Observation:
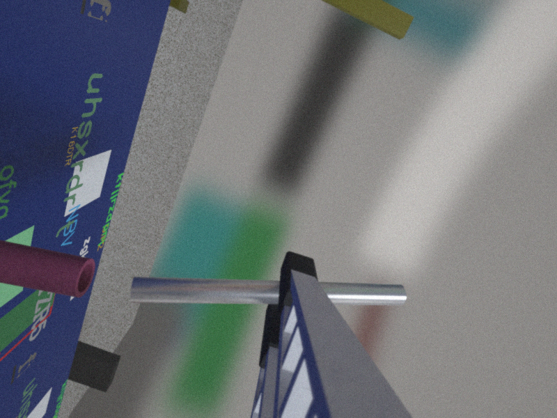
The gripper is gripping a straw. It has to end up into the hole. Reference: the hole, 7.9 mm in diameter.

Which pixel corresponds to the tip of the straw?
(133, 289)
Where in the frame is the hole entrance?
(85, 277)
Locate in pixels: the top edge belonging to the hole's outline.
(90, 263)
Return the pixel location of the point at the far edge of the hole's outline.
(90, 278)
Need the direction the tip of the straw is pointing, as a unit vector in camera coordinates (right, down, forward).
[-0.97, -0.08, -0.24]
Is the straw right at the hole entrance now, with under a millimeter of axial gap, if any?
no
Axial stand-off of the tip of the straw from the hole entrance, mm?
12.4 mm
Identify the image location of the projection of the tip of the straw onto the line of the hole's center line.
(132, 287)
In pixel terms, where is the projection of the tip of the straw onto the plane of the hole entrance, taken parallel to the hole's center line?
(86, 280)
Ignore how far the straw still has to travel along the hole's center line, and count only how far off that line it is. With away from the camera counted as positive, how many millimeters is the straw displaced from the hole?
1.6 mm
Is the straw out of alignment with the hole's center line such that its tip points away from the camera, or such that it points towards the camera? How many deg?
5° towards
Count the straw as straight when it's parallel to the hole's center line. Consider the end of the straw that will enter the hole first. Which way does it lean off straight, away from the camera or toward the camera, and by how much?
Toward the camera, 5°
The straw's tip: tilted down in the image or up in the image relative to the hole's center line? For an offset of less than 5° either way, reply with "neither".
down
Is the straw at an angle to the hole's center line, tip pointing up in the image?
no
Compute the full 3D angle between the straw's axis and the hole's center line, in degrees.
11
